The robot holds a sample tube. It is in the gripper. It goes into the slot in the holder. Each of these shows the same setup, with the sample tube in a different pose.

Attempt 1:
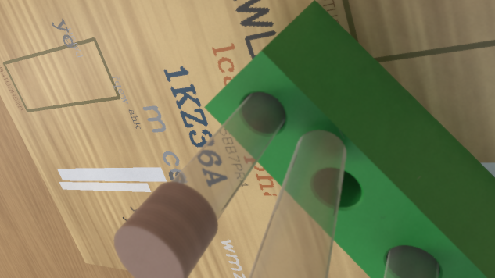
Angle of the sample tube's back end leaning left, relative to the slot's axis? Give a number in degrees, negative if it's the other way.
-6
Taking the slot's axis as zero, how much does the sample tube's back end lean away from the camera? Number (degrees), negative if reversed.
-6
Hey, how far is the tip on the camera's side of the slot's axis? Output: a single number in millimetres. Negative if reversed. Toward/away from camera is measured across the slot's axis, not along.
12
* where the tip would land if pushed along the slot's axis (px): [324, 143]

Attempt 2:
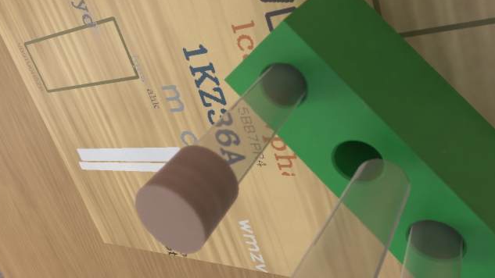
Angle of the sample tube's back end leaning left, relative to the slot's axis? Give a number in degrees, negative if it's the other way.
4
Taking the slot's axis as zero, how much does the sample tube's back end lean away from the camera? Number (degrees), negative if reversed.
-8
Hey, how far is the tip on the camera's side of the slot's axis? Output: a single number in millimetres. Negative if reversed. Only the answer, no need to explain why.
4
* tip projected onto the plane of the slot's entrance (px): [389, 162]

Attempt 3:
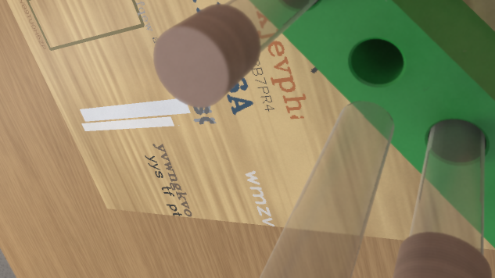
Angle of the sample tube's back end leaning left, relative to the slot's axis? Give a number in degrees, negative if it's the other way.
-1
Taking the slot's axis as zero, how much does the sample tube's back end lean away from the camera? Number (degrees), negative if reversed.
2
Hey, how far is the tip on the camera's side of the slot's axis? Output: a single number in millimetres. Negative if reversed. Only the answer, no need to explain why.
-7
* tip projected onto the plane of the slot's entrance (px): [380, 89]

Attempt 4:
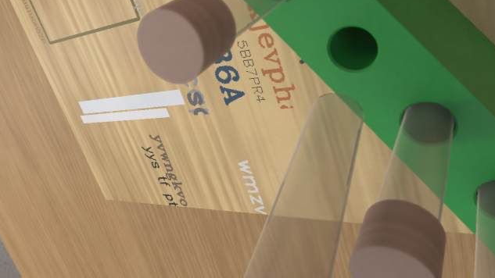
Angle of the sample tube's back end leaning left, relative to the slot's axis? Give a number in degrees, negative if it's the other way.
-7
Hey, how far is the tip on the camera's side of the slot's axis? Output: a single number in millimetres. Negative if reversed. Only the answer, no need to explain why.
-6
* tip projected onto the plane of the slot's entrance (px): [359, 74]

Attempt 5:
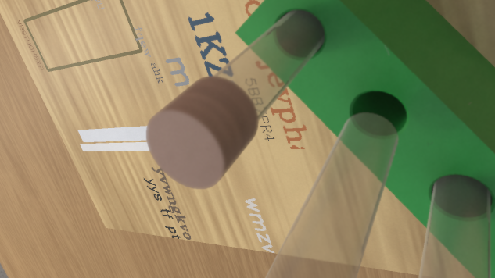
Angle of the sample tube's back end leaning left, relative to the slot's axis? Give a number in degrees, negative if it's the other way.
0
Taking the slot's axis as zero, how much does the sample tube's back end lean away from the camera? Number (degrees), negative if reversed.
0
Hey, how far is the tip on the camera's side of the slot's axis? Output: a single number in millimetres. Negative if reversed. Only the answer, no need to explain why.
0
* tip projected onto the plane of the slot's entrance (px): [378, 115]

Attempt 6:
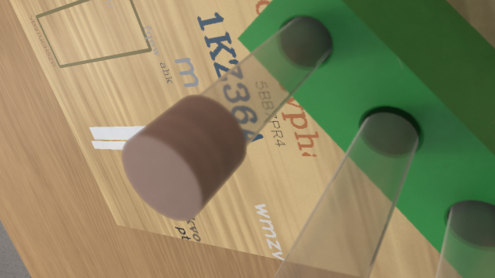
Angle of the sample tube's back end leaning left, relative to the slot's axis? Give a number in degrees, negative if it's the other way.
0
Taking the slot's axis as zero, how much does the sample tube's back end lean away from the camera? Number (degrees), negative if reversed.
0
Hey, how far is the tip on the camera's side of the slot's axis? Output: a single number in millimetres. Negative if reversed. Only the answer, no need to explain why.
0
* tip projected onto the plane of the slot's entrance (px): [390, 132]
